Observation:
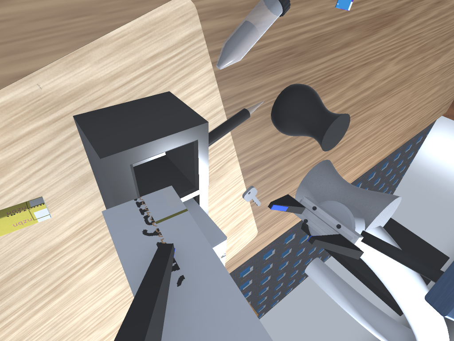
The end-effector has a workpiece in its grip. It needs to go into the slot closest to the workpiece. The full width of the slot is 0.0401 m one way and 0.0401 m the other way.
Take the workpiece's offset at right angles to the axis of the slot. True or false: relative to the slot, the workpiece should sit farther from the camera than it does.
True

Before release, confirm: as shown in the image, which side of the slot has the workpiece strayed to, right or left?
Left

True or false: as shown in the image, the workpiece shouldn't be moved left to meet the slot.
True

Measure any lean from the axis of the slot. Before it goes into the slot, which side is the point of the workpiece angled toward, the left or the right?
It's angled toward the right.

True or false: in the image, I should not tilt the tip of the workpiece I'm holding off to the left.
False
